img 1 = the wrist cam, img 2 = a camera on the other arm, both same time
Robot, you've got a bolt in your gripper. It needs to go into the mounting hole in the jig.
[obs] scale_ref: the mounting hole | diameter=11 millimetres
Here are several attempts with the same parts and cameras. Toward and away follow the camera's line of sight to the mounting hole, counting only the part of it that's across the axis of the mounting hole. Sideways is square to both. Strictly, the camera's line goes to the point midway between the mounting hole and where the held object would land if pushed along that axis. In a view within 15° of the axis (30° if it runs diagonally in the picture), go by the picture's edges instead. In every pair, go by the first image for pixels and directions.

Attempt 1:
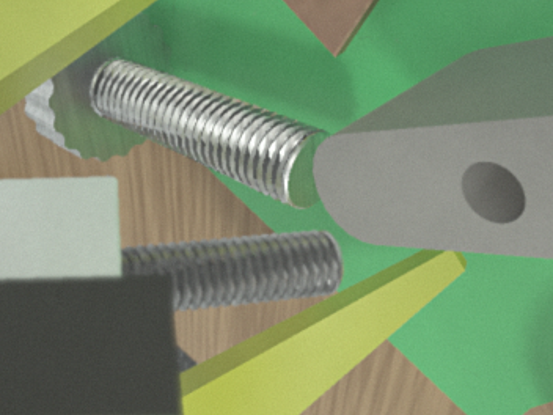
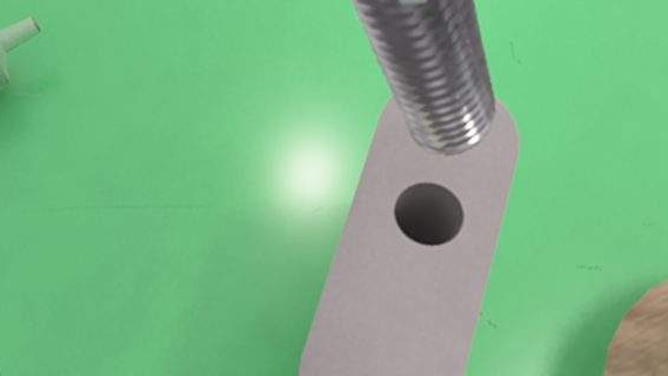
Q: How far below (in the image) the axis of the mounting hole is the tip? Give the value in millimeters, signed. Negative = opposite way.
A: -5.9
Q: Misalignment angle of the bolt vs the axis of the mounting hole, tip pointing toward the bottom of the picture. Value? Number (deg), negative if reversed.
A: 24.7
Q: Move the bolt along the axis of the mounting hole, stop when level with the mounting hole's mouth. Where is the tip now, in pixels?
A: [457, 171]
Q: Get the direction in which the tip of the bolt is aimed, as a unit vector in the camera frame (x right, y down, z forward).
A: [0.95, -0.08, 0.29]

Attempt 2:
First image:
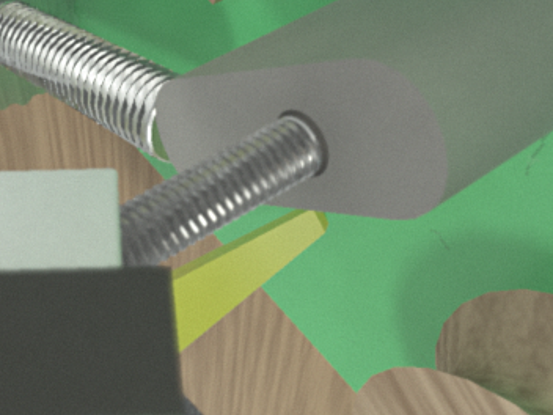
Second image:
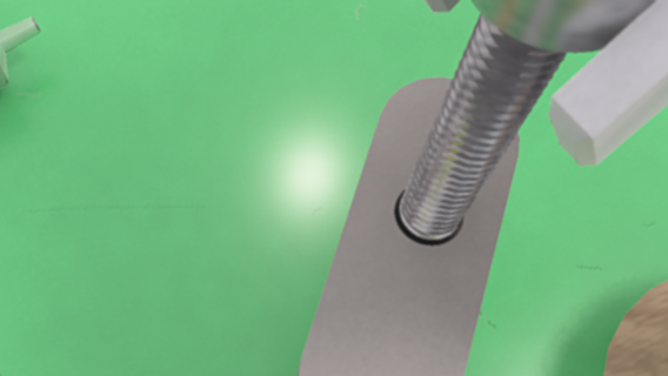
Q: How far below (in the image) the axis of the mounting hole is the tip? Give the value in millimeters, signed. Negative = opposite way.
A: 0.0
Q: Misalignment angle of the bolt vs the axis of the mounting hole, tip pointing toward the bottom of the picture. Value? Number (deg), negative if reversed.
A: 0.0
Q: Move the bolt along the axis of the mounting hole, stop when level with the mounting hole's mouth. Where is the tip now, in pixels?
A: [301, 143]
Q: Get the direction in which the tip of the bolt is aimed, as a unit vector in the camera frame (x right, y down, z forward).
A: [0.81, -0.46, 0.36]

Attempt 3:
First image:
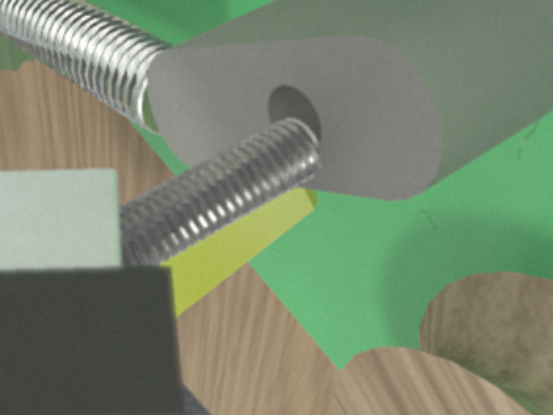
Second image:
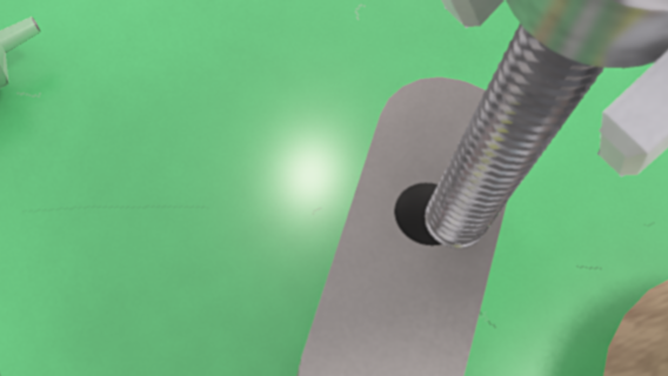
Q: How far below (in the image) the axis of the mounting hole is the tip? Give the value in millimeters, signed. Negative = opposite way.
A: 3.9
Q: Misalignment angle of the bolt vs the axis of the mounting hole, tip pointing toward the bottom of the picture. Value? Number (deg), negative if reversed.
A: 0.0
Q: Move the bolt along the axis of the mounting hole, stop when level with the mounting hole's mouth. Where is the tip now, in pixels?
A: [300, 146]
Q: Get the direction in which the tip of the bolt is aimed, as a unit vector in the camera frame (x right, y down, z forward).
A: [0.82, -0.45, 0.36]
